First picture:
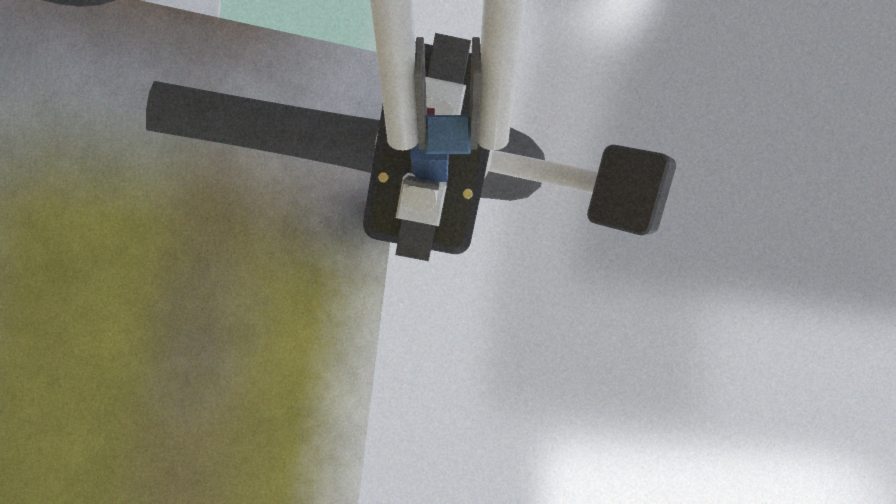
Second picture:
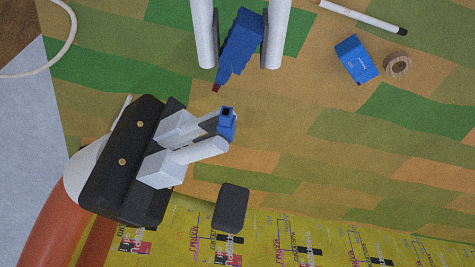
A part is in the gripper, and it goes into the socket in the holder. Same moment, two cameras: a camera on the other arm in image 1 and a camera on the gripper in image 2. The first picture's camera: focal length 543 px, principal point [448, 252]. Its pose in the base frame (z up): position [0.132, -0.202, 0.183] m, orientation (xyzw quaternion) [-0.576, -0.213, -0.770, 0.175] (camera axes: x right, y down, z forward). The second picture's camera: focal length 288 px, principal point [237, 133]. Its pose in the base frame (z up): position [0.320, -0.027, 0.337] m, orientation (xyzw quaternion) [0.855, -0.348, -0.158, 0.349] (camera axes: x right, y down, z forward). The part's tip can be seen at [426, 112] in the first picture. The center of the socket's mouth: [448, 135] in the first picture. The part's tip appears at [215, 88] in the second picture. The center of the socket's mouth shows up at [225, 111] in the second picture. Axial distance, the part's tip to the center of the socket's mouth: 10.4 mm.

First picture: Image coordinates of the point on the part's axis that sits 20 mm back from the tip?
[429, 138]
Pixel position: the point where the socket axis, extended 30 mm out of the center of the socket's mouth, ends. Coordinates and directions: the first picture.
[448, 136]
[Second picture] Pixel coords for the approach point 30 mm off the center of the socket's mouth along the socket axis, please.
[223, 73]
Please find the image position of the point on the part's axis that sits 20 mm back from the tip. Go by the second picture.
[227, 65]
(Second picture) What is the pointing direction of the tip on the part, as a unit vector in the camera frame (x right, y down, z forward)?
[-0.37, 0.43, 0.83]
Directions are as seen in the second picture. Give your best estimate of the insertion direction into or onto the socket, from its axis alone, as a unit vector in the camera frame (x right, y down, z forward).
[0.00, 0.54, 0.84]
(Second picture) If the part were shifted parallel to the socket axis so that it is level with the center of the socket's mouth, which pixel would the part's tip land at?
[216, 100]
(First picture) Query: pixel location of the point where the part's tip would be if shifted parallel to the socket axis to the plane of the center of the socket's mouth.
[425, 110]
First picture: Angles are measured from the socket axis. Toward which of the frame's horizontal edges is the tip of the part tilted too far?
Toward the top edge
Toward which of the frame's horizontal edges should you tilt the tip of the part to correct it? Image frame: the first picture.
Toward the bottom edge
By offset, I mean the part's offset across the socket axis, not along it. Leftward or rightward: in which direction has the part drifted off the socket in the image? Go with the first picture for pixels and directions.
Leftward
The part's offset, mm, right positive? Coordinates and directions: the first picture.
-6 mm
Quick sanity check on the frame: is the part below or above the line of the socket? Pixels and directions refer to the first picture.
Above
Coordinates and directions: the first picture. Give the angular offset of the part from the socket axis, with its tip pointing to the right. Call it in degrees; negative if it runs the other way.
-0.2
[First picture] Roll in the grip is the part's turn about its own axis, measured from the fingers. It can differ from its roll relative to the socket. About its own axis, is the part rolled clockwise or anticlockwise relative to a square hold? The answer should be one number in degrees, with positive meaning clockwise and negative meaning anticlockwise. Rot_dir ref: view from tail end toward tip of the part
9.6
